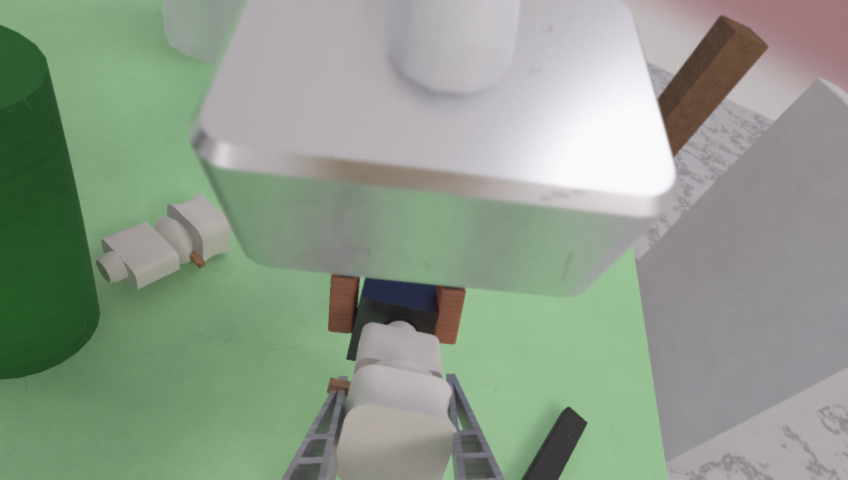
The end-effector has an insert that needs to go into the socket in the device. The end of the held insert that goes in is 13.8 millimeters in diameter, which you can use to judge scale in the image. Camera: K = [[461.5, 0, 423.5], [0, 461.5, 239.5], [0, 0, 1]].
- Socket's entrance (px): (398, 334)
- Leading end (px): (399, 334)
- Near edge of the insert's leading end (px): (399, 320)
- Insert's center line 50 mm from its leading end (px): (395, 437)
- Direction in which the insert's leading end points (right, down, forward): [-0.03, -0.37, 0.93]
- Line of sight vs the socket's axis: 33.1 degrees
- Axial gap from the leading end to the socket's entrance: 7.3 mm
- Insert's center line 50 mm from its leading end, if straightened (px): (394, 437)
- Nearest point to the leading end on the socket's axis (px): (398, 345)
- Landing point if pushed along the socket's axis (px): (399, 323)
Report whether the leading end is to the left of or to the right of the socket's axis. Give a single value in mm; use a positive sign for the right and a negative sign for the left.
+0.2
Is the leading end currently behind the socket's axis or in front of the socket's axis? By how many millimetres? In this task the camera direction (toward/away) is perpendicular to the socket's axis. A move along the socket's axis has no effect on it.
In front, 4.9 mm
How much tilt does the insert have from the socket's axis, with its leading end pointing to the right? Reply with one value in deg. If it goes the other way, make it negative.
-0.2
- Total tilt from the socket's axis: 0.2 degrees
